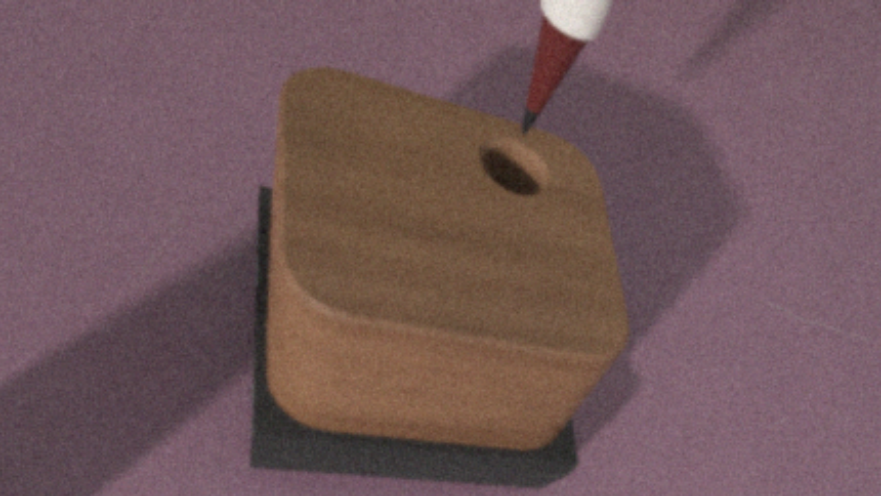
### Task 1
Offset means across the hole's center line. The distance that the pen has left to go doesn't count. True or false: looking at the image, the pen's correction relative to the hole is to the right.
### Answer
True

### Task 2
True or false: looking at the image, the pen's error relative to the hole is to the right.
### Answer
False
